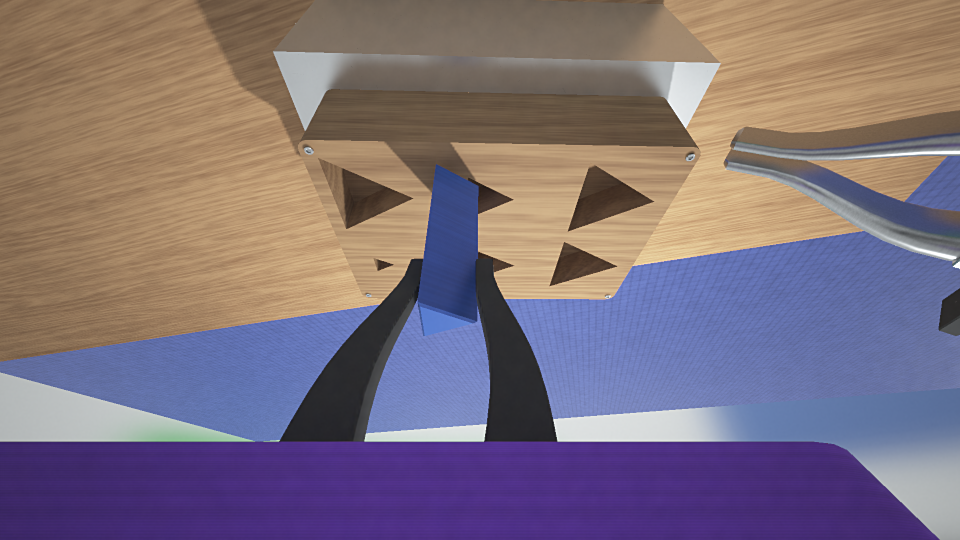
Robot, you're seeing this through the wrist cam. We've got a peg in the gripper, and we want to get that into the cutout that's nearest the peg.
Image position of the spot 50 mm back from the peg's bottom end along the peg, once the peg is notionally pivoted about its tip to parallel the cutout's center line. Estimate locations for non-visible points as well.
(446, 253)

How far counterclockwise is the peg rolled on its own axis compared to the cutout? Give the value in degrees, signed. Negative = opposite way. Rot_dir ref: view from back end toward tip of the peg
-1

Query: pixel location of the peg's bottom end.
(451, 183)

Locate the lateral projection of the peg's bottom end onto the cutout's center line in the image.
(483, 200)

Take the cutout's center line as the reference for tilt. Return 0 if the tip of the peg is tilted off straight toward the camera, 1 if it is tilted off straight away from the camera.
1

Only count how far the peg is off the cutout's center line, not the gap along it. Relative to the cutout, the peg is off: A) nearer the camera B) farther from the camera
A

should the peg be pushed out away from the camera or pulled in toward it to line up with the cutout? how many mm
pushed out away from the camera, 12 mm

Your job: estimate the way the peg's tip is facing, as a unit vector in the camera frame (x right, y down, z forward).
[0.00, -0.78, 0.63]

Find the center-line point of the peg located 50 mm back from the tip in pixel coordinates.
(445, 251)

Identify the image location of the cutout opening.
(483, 199)
